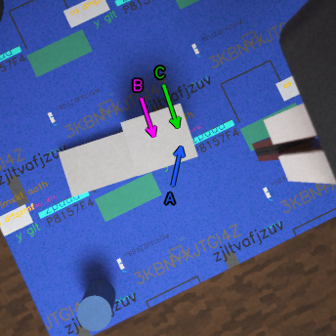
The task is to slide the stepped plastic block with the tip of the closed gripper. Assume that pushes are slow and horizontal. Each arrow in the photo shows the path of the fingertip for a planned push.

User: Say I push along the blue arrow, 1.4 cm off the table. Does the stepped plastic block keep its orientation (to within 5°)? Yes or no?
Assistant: No
